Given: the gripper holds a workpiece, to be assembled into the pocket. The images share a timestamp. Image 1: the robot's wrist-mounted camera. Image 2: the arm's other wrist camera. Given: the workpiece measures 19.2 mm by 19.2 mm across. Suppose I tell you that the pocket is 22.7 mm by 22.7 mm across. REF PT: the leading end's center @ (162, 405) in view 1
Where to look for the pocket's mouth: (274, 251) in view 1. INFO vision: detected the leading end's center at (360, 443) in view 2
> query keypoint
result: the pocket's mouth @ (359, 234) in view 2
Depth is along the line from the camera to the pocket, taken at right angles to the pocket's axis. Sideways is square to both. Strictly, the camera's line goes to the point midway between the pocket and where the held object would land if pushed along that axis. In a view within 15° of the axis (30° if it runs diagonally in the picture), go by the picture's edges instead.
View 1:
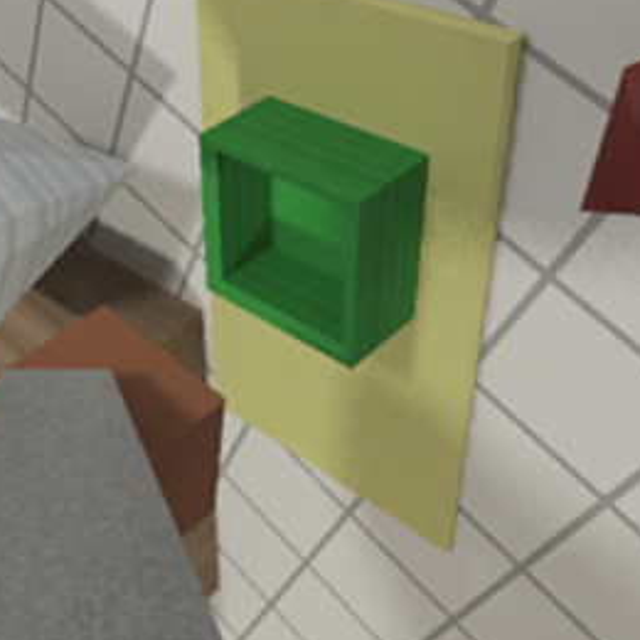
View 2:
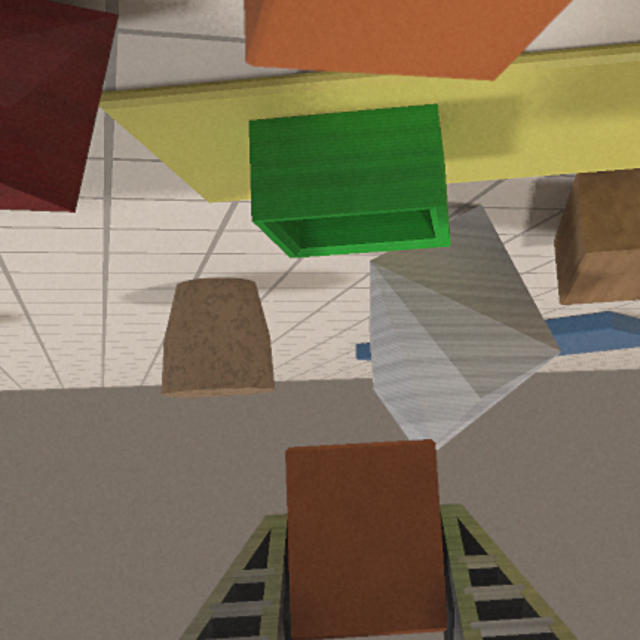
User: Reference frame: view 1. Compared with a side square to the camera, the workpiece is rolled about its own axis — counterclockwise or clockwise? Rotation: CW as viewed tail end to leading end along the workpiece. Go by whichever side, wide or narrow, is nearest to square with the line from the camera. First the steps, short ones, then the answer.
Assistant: Across its leading end, its midline runs from (109, 363) to (220, 452)
Square to the camera, that would run from (116, 341) to (209, 471)
So it's rolled about 31° counterclockwise
Final answer: Counterclockwise

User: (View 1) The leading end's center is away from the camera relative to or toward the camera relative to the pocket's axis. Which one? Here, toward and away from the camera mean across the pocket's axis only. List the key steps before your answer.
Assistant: View 1: leading end at (162, 405), pocket at (274, 251)
View 2: leading end at (360, 443), pocket at (359, 234)
Let g be the gap along the axis, d the offset away from view 1's camera, and s the offset downward in view 1
s ≈ 7.8 mm
In view 1 it looks 20.6 mm out along the axis: 0.79 g + 0.62 d - 0.02 s = 20.6
In view 2 it looks -1.4 mm across the axis (right is positive): 0.83 d + 0.55 s = -1.4
Solving: g = 31.7 mm, d = -6.9 mm
Final answer: Toward

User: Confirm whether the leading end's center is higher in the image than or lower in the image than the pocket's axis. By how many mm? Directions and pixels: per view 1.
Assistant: Lower, 7.8 mm

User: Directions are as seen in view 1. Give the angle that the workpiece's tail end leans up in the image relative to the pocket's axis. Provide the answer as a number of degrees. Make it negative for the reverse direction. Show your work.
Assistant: Leading end at (162, 405)
10 mm back along its center line: (98, 453)
If it were straight, that would be at (98, 453)
The difference has a component of 0.0 px up in the image
At about 9.19 px/mm, that's 0.0 / 9.19 = 0.0 mm
Its tail end leans asin(0.0 / 10) = 0° that way
Final answer: 0

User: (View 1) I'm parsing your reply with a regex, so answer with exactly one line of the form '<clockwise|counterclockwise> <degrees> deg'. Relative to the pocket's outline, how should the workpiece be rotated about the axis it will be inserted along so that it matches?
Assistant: counterclockwise 7 deg
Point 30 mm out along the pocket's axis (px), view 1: (113, 359)
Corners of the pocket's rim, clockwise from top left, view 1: (211, 154), (343, 211), (338, 349), (216, 283)
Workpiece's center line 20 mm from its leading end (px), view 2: (368, 596)
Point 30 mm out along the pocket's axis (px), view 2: (369, 431)
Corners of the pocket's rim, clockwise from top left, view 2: (271, 223), (428, 211), (436, 244), (301, 254)
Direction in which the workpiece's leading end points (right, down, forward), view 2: [-0.06, -0.98, 0.19]
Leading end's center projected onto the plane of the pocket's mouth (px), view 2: (349, 219)
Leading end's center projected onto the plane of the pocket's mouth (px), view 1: (334, 279)

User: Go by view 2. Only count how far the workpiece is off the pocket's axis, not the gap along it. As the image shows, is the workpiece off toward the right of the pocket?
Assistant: No

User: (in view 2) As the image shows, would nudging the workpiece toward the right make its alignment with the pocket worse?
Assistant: No
